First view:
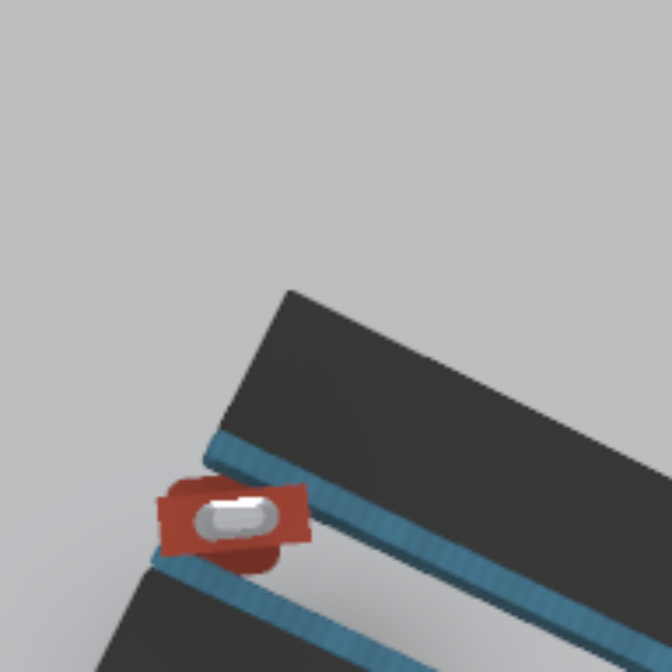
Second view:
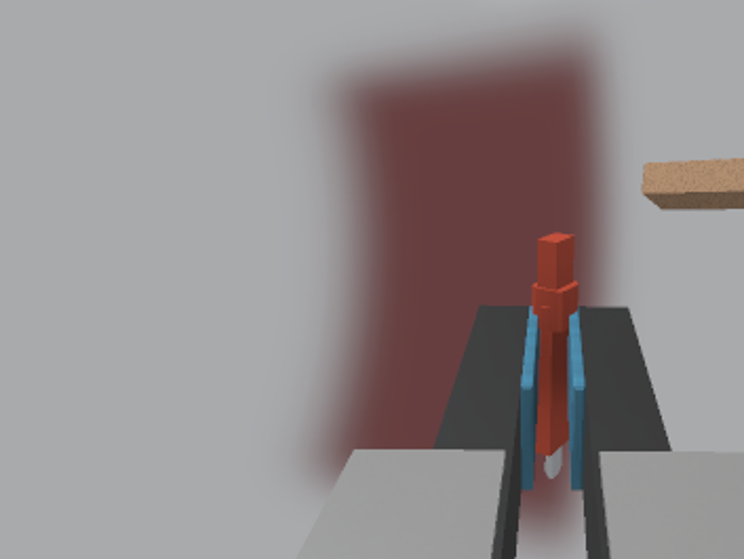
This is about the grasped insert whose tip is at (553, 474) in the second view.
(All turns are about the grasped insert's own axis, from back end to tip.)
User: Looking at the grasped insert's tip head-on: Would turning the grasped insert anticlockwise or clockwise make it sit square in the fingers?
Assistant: clockwise
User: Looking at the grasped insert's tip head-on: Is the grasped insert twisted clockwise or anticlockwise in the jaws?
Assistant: anticlockwise
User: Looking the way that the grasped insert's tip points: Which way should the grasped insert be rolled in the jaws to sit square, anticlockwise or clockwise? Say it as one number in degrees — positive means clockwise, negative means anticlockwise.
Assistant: -31.7
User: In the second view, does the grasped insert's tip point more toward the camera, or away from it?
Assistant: away
